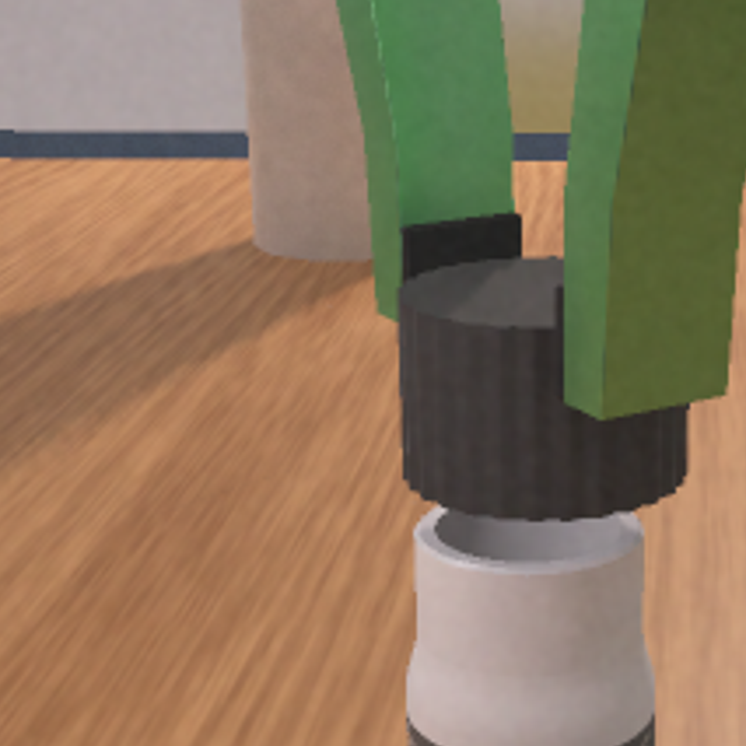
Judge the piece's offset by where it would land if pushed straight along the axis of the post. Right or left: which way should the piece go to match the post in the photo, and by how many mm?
Left, 2 mm
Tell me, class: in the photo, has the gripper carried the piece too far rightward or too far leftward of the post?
It has carried it too far rightward.
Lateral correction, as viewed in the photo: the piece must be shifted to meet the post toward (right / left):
Left
